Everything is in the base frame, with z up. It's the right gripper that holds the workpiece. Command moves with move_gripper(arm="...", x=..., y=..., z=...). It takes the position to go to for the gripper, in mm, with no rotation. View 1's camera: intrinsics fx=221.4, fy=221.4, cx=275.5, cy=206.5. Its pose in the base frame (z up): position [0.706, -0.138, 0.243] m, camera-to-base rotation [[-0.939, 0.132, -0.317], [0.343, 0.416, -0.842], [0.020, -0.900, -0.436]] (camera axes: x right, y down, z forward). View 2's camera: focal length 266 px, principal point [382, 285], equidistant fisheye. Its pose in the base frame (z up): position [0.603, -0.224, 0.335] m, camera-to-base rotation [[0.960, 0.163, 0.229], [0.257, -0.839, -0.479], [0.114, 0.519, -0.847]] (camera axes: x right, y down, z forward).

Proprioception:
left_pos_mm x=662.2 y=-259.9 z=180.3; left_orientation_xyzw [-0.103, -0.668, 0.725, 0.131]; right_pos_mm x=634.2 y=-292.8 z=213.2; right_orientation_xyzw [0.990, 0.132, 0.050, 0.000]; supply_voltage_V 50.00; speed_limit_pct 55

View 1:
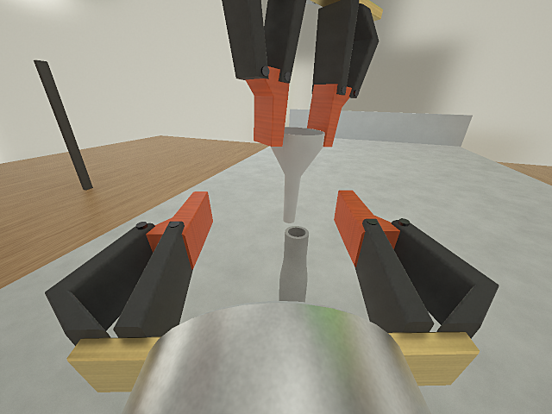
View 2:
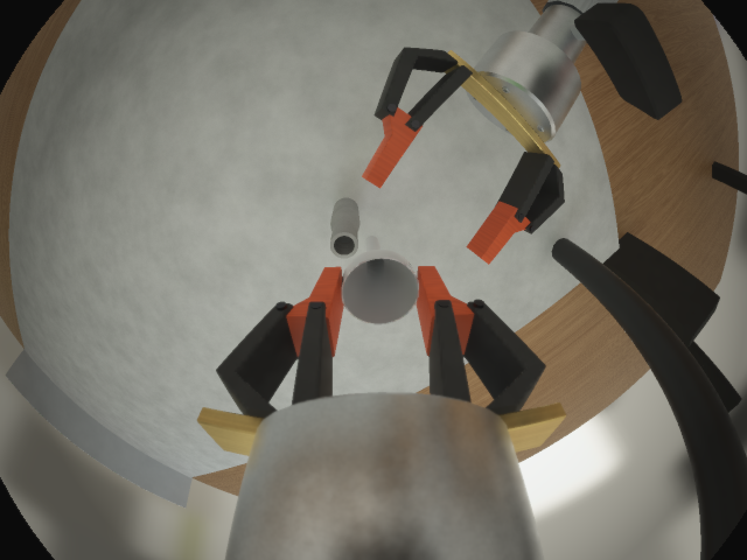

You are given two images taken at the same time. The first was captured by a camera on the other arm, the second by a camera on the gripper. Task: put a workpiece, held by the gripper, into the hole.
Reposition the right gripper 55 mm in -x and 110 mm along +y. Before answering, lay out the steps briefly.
Now at x=634.2 y=-292.8 z=213.2
Move by x=-55.0 y=110.0 z=0.0
x: 634.2 - 55.0 = 579.2
y: -292.8 + 110.0 = -182.8
z: 213.2 + 0.0 = 213.2
Answer: move_gripper(arm="right", x=579.2, y=-182.8, z=213.2)
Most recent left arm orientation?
[-0.103, -0.668, 0.725, 0.131]
